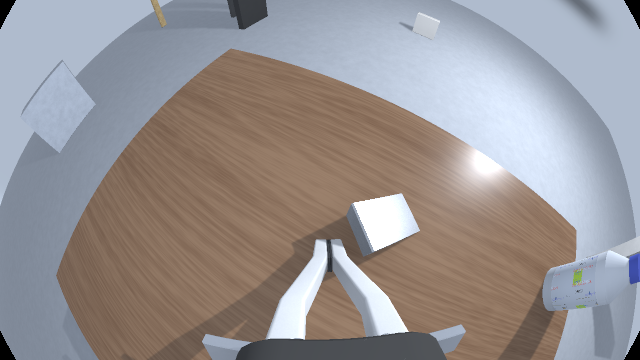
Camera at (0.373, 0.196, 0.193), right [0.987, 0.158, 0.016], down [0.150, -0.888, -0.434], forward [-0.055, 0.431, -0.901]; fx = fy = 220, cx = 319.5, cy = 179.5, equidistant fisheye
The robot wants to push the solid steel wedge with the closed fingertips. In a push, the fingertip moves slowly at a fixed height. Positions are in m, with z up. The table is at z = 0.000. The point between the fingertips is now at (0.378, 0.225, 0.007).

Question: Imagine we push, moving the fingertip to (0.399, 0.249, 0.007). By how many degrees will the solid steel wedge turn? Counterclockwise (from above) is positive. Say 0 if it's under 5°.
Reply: -10
